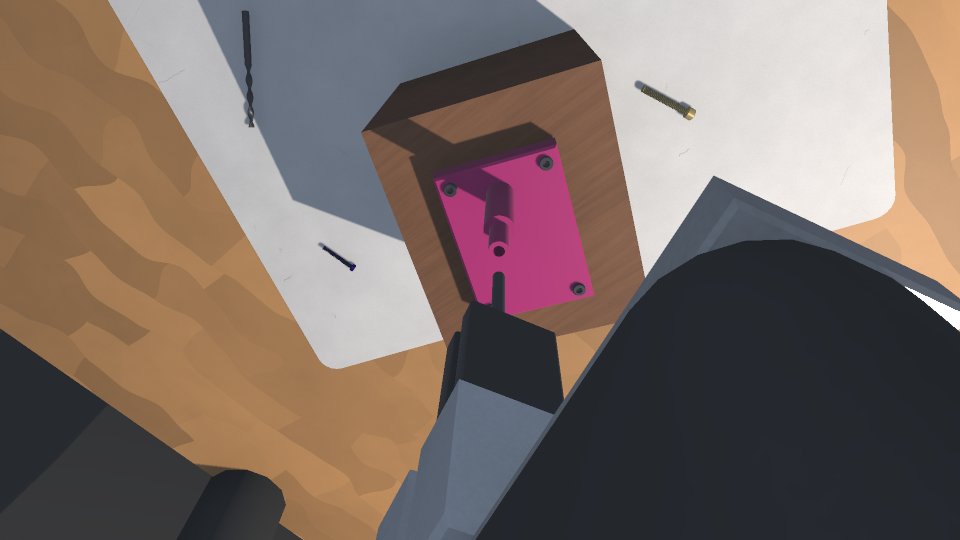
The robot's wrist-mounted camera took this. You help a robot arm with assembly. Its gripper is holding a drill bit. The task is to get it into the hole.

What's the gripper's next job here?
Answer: Tilt the drill bit's back end 3 deg away from the viewer, pivoting on its leading end. Then slide it straight in.
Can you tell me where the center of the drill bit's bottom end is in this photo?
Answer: (498, 276)
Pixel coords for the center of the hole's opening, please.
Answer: (498, 251)
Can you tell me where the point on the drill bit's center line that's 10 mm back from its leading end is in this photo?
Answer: (498, 292)
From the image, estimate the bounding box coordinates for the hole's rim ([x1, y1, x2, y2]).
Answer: [493, 246, 504, 256]
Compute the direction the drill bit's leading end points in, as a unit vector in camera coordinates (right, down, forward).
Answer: [0.04, -0.43, 0.90]
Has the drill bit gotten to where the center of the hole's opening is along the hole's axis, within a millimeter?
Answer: No
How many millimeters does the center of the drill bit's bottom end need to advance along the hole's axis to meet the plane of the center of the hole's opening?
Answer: 15 mm
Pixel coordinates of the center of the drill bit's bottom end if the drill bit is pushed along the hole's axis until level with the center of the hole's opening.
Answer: (499, 252)
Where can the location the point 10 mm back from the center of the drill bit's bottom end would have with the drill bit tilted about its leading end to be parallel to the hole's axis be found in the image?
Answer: (498, 293)
